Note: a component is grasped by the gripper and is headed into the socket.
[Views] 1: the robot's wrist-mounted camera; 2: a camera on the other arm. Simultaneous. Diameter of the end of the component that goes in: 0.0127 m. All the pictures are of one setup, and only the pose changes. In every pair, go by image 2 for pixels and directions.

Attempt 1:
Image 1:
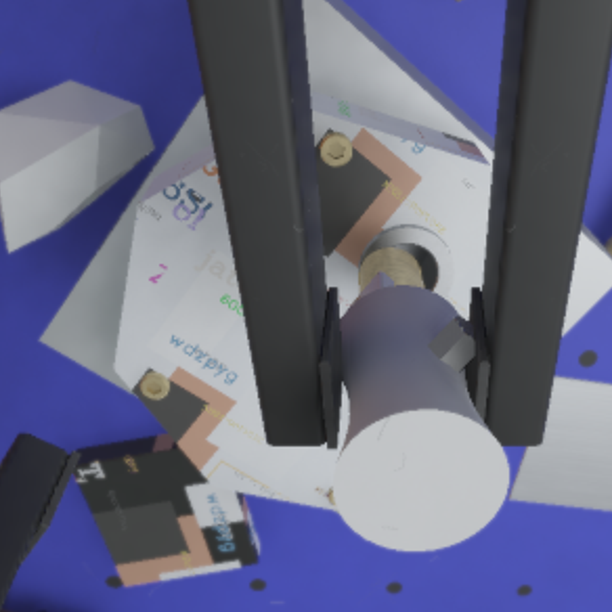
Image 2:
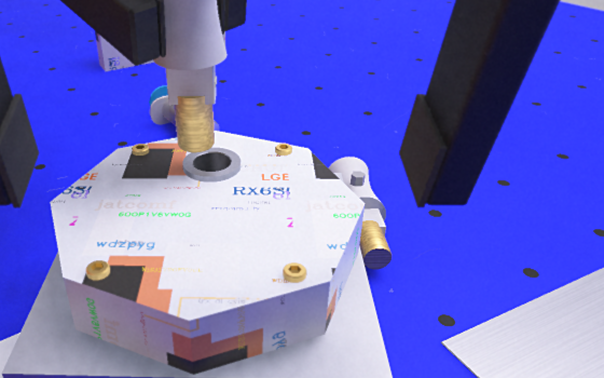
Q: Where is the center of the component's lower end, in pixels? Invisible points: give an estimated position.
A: (196,143)

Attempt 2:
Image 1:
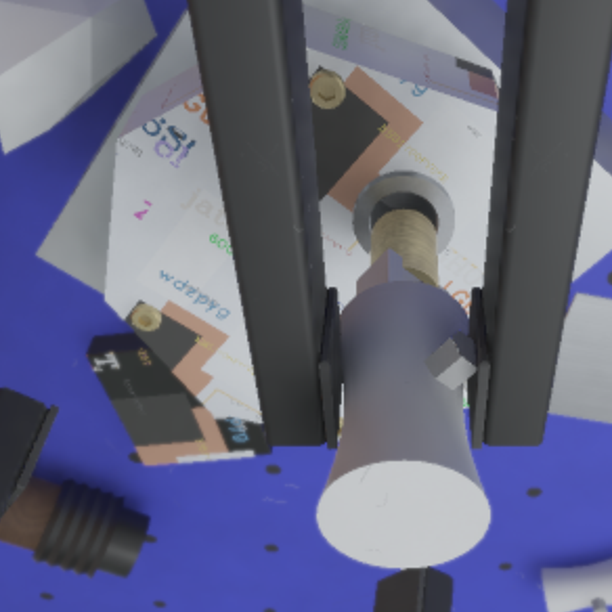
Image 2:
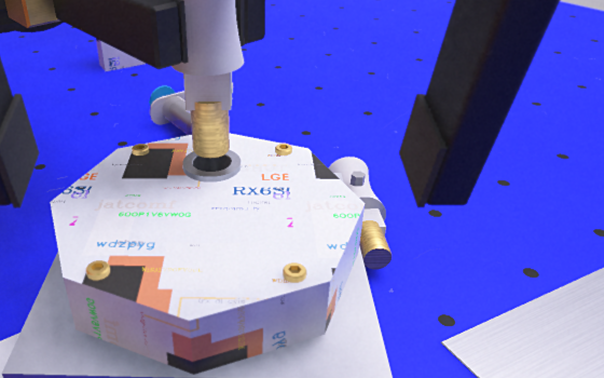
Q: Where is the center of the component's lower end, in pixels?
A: (211,149)

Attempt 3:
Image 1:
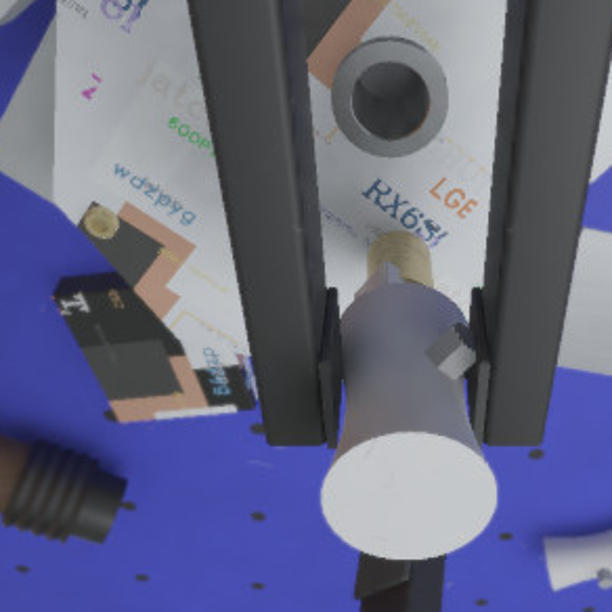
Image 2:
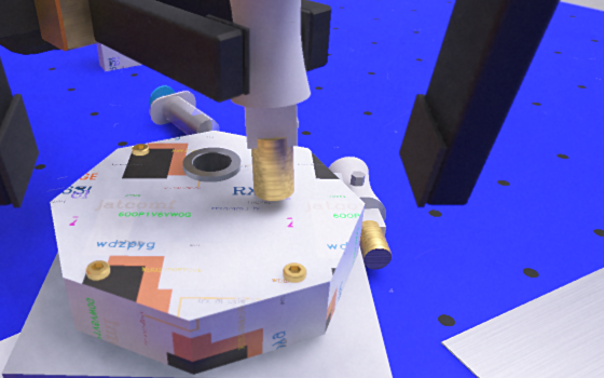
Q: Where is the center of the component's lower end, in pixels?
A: (274,191)
